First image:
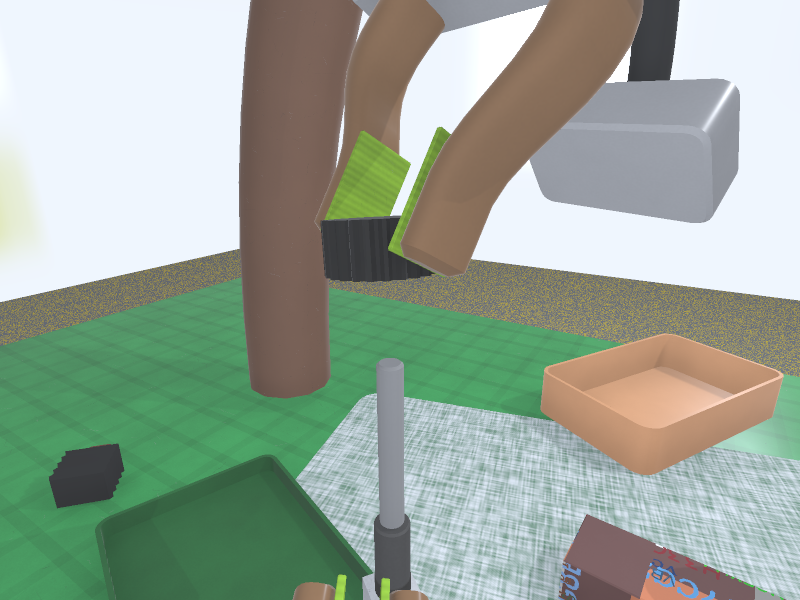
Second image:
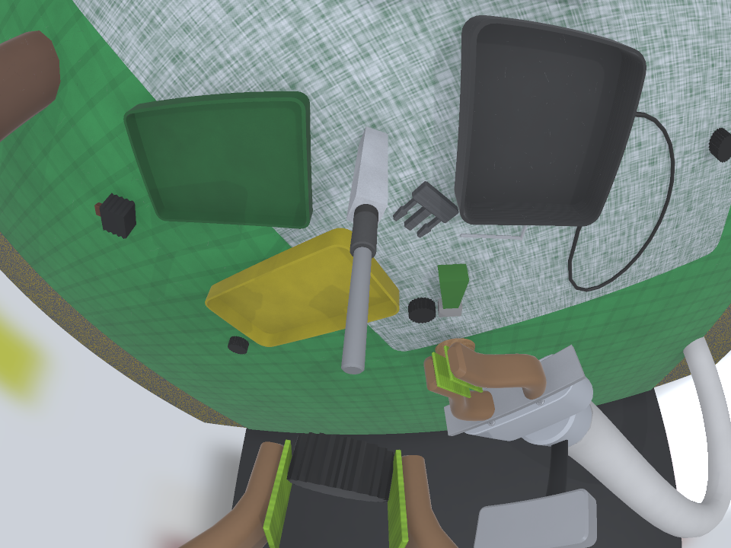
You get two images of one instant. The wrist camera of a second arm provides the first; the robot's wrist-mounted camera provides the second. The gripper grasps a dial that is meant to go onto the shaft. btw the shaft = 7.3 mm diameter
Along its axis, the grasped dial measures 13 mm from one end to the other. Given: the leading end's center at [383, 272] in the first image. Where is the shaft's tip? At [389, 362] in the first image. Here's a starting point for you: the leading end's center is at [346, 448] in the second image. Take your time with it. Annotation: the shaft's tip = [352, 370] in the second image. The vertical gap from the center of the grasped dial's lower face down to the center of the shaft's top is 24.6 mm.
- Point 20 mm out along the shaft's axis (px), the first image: [388, 289]
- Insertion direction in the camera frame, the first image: [0.01, 0.95, 0.31]
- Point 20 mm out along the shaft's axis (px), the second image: [347, 432]
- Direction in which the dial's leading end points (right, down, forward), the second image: [0.18, -0.71, 0.69]
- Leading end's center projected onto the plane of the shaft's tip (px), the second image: [352, 372]
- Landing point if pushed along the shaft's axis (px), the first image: [384, 364]
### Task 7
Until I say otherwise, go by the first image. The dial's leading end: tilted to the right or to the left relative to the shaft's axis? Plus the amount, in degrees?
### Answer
Right, 2°
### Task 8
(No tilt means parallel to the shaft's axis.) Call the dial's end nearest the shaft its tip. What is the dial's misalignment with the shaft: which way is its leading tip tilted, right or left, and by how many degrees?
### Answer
Right, 2 degrees
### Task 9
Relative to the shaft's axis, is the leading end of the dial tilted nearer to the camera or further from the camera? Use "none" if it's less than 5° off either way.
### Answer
Nearer
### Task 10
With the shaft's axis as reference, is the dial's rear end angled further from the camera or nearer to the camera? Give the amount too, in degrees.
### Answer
Further, 7°
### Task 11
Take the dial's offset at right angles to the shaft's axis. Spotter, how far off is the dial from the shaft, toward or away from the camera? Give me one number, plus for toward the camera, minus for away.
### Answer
+1.0 mm
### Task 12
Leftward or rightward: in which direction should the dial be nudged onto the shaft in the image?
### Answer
Rightward
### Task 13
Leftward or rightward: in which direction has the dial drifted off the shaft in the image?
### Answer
Leftward
